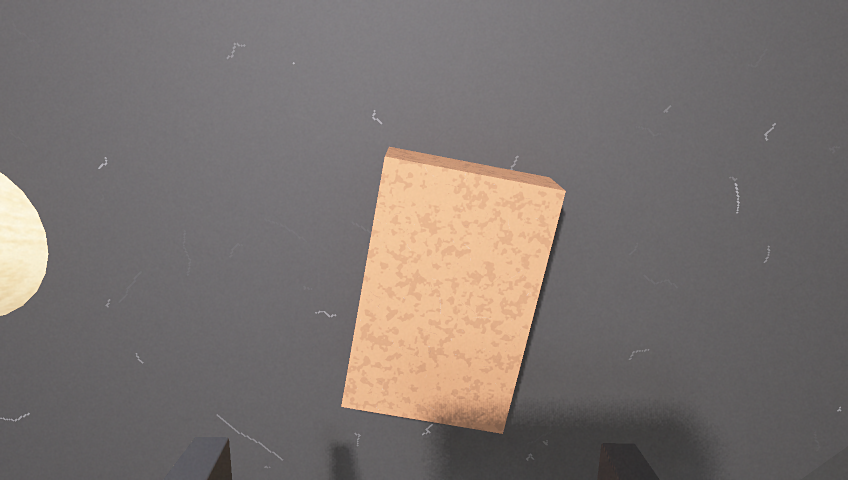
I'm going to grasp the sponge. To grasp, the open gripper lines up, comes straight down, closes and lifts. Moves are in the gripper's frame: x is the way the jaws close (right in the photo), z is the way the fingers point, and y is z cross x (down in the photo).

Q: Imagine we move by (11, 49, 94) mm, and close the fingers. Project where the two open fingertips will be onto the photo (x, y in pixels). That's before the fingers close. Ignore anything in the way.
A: (343, 424) and (546, 427)

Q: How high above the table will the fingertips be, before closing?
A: 11 mm

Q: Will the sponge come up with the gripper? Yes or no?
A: No

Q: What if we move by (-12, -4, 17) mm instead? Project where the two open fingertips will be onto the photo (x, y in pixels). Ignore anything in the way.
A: (200, 414) and (528, 419)

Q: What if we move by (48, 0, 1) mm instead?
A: (452, 471) and (812, 476)

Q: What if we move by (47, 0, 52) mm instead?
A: (442, 362) and (706, 367)

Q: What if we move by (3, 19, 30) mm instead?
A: (282, 460) and (572, 465)
